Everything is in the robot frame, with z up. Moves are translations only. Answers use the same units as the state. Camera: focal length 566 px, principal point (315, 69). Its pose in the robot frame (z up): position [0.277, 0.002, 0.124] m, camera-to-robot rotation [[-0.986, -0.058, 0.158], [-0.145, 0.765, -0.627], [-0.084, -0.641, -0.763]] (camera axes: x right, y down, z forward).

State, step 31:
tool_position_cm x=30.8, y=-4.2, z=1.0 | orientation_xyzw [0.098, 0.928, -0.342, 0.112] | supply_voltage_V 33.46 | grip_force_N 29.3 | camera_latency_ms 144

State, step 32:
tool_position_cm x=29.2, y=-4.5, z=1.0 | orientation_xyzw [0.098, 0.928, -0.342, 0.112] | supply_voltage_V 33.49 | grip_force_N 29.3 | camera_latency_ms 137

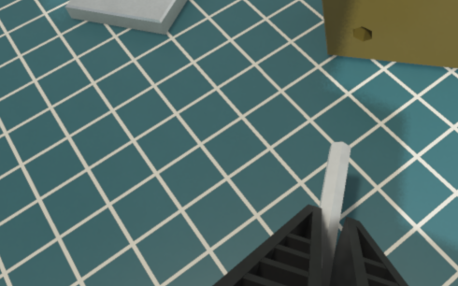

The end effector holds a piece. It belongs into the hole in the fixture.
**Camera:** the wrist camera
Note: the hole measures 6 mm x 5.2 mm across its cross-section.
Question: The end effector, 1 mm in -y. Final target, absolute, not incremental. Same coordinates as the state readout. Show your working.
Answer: Now at x=29.2, y=-4.5, z=1.0
Move by x=0.0, y=-0.1, z=0.0
x: 29.2 + 0.0 = 29.2
y: -4.5 - 0.1 = -4.6
z: 1.0 + 0.0 = 1.0
So: x=29.2, y=-4.6, z=1.0
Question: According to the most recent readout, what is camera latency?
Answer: 137 ms
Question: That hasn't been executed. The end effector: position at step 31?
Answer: x=30.8, y=-4.2, z=1.0
